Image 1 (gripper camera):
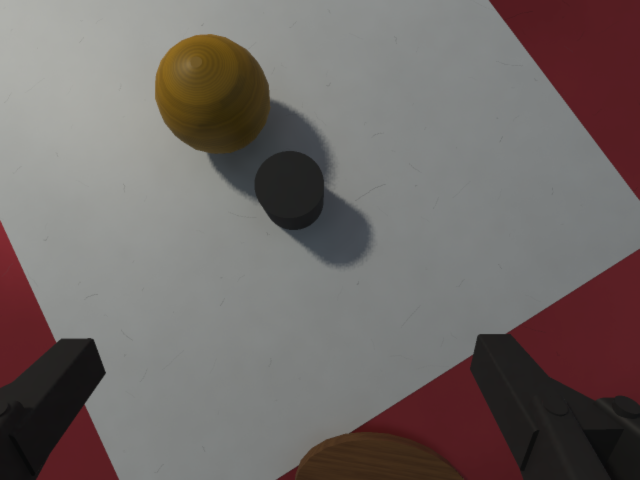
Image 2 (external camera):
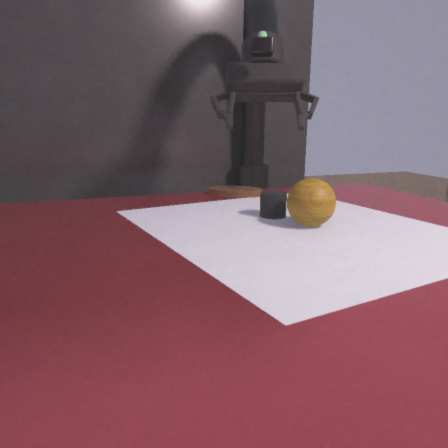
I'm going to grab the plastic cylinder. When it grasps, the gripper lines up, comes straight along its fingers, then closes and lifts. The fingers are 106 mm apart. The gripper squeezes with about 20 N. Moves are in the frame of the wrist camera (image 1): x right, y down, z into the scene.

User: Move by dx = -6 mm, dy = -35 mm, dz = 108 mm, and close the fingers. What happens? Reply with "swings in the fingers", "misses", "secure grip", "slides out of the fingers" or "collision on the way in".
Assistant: misses

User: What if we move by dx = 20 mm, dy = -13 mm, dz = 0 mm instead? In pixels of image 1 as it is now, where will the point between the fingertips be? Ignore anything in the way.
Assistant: (358, 308)

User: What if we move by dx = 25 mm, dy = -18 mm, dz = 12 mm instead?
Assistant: (370, 285)

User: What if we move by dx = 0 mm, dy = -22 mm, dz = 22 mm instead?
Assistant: (292, 269)
